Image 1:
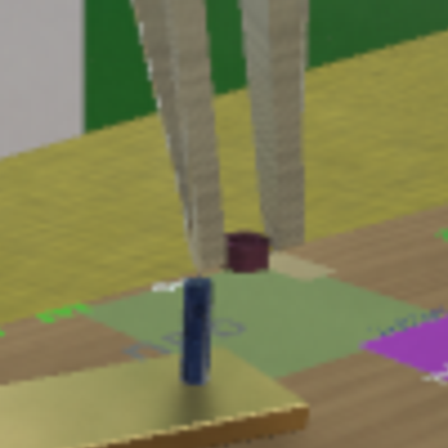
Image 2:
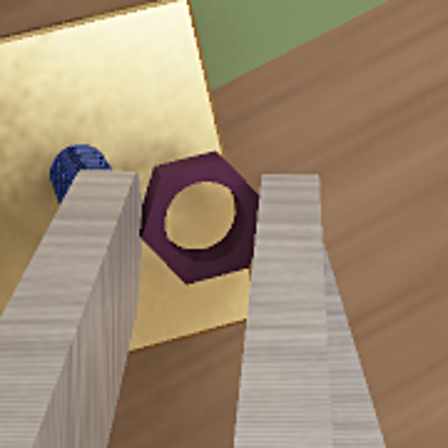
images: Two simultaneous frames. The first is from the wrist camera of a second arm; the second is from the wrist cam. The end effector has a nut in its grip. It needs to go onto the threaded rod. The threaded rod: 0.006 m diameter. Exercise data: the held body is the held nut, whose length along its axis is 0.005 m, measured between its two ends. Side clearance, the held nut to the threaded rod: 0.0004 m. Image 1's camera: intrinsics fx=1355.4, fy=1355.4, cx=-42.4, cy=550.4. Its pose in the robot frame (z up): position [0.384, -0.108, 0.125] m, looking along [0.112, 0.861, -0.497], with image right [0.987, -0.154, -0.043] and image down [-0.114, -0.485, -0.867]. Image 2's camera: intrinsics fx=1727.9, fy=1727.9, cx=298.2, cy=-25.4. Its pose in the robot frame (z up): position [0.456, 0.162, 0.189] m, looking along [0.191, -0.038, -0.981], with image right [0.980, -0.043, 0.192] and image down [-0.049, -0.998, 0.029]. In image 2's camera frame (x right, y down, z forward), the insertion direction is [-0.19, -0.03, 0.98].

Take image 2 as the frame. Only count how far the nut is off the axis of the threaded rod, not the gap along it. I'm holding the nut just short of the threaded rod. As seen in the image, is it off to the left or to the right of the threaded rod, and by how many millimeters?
To the right, 8.6 mm

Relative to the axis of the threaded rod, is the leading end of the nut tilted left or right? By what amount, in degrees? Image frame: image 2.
Left, 1 degree
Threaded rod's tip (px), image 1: (198, 281)
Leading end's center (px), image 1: (243, 265)
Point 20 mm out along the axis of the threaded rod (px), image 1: (203, 177)
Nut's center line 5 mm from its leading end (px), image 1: (245, 240)
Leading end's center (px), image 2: (196, 210)
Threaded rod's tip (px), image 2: (95, 206)
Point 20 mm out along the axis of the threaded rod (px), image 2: (115, 248)
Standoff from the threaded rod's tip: 2.6 mm
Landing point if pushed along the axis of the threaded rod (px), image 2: (192, 206)
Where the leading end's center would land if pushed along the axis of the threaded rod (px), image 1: (242, 278)

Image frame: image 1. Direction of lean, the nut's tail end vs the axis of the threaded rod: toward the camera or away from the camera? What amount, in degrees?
Toward, 1 degree
